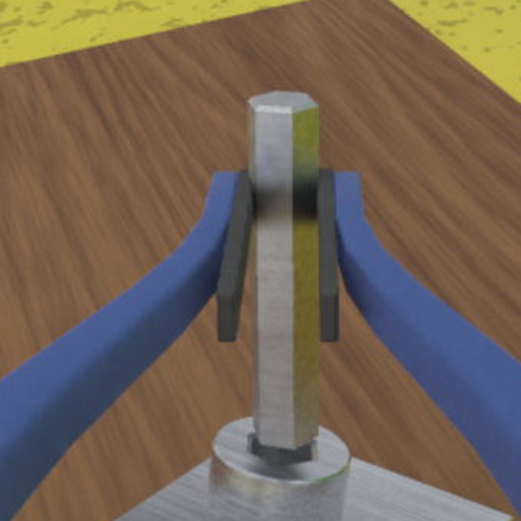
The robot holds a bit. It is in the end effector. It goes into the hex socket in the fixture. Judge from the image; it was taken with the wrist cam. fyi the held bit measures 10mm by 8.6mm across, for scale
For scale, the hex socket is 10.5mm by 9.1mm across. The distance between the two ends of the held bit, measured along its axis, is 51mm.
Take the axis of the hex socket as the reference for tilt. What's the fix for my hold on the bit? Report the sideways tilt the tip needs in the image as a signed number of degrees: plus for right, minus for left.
-7.2°

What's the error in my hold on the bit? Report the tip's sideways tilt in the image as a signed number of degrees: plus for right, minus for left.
7.2°

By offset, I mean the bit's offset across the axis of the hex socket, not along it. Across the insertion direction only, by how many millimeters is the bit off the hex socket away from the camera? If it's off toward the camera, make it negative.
-2 mm

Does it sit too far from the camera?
No.

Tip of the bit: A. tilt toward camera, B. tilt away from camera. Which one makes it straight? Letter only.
A

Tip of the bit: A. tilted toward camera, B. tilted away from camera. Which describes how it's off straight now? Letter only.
B

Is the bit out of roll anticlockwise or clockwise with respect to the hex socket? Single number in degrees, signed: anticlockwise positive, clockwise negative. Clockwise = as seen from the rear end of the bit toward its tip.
+13.4

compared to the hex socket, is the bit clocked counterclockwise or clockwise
counterclockwise

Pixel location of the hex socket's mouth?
x=282, y=446

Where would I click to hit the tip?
x=285, y=434

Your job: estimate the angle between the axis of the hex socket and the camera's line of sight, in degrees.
63.6 degrees

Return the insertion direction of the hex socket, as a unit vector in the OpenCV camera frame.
[-0.13, 0.98, 0.16]

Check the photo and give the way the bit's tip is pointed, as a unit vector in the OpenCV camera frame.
[0.00, 0.96, 0.26]

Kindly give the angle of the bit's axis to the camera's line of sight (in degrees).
58.2 degrees

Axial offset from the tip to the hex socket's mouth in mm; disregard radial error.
3 mm

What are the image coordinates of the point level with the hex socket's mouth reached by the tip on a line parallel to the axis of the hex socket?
x=283, y=451

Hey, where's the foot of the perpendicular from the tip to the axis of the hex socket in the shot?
x=284, y=429
